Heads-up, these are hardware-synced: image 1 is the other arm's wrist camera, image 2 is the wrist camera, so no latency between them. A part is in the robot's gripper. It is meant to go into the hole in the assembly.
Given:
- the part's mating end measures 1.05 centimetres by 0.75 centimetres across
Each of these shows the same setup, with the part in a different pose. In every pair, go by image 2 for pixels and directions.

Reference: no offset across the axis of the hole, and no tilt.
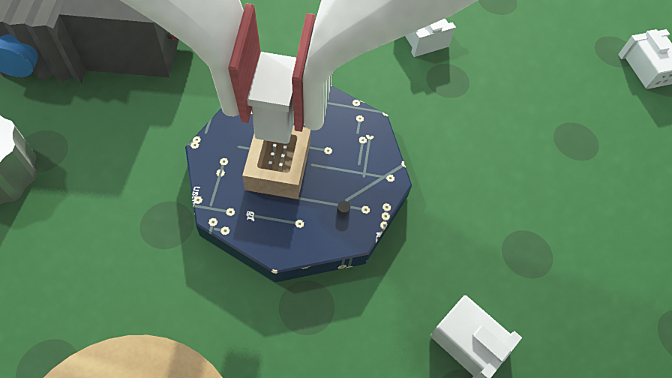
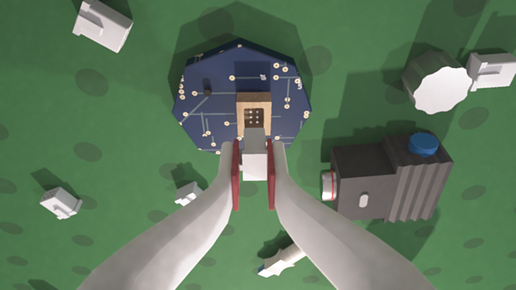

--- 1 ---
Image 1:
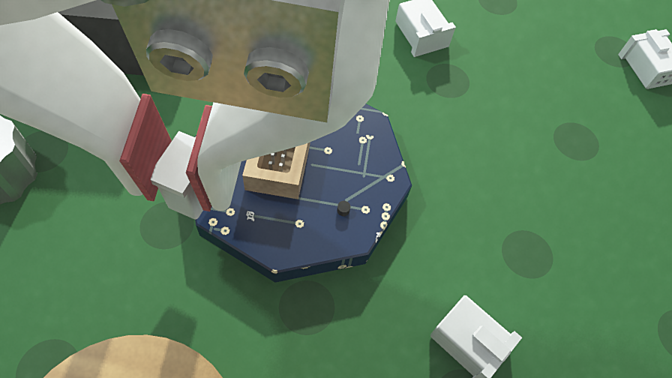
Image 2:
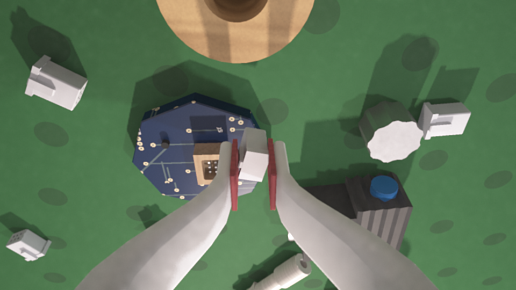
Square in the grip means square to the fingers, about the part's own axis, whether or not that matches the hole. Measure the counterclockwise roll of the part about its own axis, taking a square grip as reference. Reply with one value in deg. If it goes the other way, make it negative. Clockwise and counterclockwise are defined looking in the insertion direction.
-15

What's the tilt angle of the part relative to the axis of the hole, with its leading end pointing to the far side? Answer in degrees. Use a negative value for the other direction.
+2

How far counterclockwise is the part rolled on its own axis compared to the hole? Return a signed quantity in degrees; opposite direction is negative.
-15
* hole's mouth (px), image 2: (212, 170)
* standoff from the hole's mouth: 0.4 mm
